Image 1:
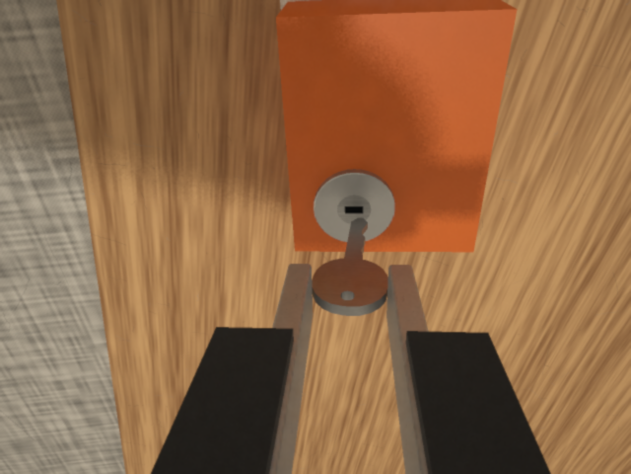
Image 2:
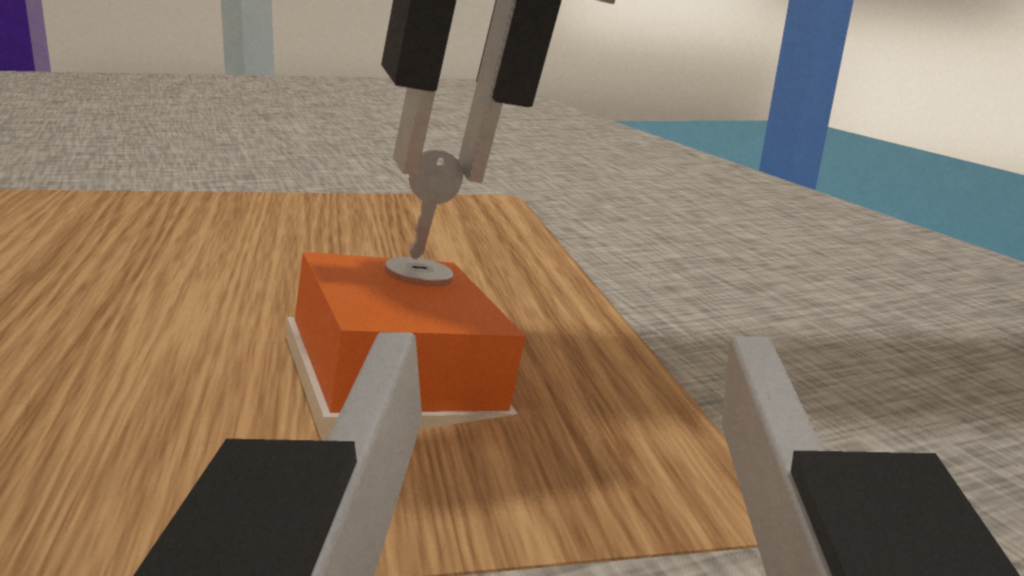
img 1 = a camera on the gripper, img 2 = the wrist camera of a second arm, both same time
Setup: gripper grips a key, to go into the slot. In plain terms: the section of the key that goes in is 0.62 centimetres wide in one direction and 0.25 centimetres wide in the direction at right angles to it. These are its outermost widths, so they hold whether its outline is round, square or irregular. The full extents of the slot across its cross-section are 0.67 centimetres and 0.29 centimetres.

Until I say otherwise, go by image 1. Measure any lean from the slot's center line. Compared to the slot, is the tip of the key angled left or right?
Right.
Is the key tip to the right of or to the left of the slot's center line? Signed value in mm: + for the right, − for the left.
2.3
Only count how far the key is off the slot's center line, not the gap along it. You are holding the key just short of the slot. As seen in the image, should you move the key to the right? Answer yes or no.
No
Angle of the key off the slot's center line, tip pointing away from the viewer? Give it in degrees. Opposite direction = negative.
0
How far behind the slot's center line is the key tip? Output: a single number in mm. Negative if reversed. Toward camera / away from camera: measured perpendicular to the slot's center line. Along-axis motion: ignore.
2.6
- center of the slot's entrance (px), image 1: x=354, y=210
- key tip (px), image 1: x=360, y=220
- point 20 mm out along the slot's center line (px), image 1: x=354, y=241
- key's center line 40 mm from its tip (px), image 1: x=348, y=293
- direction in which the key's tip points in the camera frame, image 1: [0.16, -0.55, 0.82]
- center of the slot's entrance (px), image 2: x=419, y=267
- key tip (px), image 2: x=413, y=258
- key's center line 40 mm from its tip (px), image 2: x=438, y=168
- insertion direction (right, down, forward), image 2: [-0.19, 0.93, 0.30]
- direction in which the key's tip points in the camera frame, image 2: [-0.29, 0.92, 0.26]
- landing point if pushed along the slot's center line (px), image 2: x=412, y=265
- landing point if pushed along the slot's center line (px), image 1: x=360, y=215
